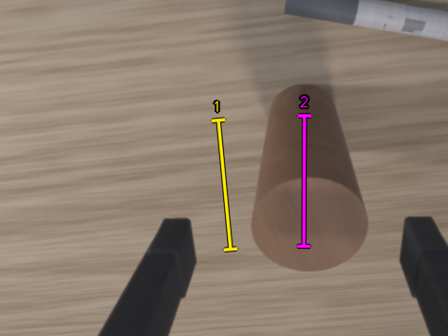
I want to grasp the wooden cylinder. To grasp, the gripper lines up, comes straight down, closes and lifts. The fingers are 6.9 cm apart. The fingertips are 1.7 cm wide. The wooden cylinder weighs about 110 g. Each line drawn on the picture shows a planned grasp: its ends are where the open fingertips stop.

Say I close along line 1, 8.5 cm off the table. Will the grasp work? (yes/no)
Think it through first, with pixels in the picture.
Open fingertips: [218, 120] and [230, 249]
Way in: clear.
Between the pads: nothing. They close 0.6 cm to the side of it.
Answer: no
